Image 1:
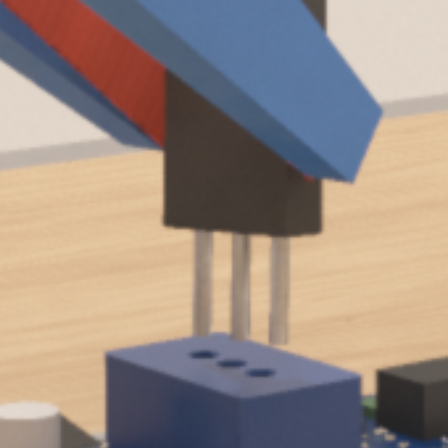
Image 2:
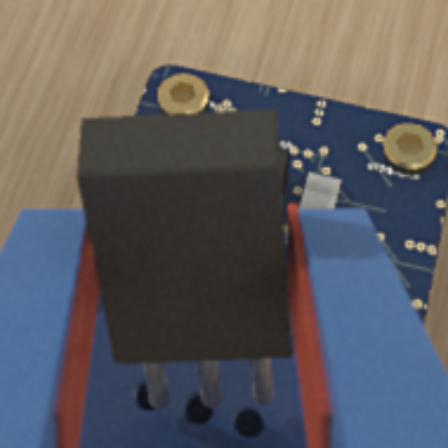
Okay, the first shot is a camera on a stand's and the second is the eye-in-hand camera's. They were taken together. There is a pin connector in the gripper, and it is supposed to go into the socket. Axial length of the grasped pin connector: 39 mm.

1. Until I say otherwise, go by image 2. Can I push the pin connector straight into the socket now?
No. Tilt the pin connector's back end 3° to the right and 6° nearer to the camera, pivoting on its lower end. Twist it 16° clockwise, as seen from its back end. Shift the pin connector 1.3 mm to the left. Then guide it straight in.
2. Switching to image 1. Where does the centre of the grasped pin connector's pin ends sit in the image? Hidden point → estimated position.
[239, 339]
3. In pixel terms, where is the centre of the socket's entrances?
[231, 363]
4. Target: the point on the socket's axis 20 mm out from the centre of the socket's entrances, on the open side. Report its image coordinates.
[229, 174]
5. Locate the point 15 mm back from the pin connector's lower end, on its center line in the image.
[242, 195]
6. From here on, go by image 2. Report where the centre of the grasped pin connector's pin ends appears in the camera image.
[211, 398]
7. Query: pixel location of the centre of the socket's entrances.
[199, 408]
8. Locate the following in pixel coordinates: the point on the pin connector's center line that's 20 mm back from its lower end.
[196, 278]
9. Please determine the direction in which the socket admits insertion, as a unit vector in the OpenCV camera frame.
[0.03, 0.70, 0.71]
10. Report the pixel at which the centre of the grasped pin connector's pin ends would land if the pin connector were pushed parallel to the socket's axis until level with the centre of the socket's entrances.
[212, 410]
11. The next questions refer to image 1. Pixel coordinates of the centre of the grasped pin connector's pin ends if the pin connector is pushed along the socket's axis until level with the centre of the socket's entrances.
[240, 365]
